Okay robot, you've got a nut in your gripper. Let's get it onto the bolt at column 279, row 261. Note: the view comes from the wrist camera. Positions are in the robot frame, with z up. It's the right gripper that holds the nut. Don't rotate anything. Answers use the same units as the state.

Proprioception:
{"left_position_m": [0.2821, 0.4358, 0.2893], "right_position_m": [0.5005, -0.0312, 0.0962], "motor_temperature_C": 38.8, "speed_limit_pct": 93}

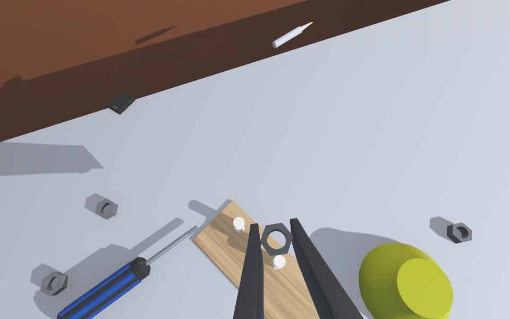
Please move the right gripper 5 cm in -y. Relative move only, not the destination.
[0.0000, -0.0500, 0.0000]
